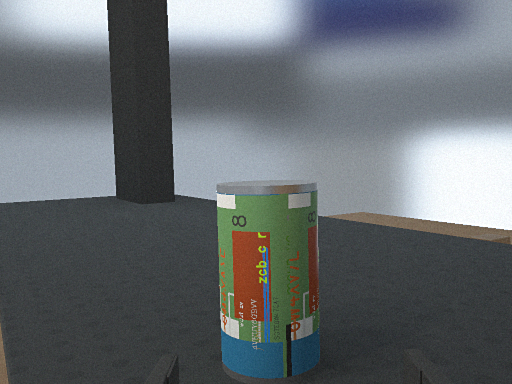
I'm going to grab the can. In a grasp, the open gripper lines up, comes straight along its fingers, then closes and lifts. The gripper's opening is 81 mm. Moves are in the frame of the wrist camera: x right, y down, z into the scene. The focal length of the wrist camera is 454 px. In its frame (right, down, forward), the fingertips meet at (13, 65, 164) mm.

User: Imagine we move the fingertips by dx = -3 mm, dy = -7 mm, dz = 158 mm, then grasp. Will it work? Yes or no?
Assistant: Yes

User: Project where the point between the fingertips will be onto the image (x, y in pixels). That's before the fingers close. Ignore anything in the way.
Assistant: (270, 273)

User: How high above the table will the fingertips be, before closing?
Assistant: 57 mm
